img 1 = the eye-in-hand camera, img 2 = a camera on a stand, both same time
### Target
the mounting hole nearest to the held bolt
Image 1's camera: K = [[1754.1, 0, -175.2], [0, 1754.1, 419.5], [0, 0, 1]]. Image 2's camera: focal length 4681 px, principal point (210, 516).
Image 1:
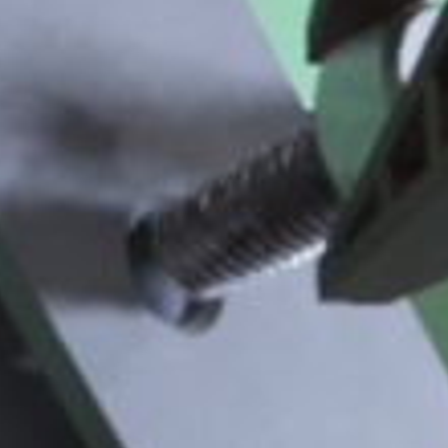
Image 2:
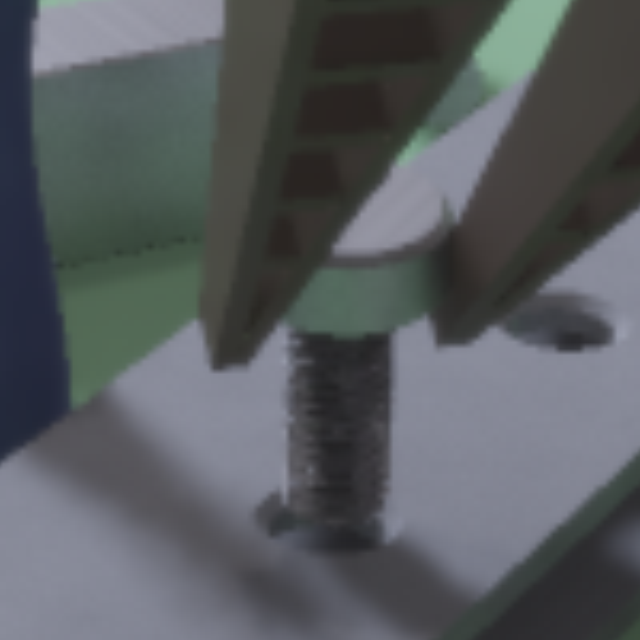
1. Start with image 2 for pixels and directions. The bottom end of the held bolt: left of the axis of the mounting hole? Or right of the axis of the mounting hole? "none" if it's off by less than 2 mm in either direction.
none
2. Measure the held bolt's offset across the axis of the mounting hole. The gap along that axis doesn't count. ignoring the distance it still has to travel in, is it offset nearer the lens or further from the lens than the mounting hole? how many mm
nearer the lens, 1.8 mm
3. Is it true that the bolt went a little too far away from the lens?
No
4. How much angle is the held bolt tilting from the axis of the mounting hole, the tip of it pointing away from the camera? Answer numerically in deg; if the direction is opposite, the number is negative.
6.0
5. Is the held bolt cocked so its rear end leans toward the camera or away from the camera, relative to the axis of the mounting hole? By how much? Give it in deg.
Toward, 6.0°
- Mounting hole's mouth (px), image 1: (177, 264)
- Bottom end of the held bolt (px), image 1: (189, 251)
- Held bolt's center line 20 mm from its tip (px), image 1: (330, 181)
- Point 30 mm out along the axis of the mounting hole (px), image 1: (411, 180)
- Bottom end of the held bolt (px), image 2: (334, 499)
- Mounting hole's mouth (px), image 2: (327, 518)
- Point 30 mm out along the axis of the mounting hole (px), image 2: (341, 272)
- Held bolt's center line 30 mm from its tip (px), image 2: (343, 264)
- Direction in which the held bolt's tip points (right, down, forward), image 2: [-0.02, 0.82, 0.57]
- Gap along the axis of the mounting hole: 3.4 mm
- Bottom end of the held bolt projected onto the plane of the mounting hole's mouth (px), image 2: (333, 526)
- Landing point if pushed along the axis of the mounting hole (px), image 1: (166, 260)
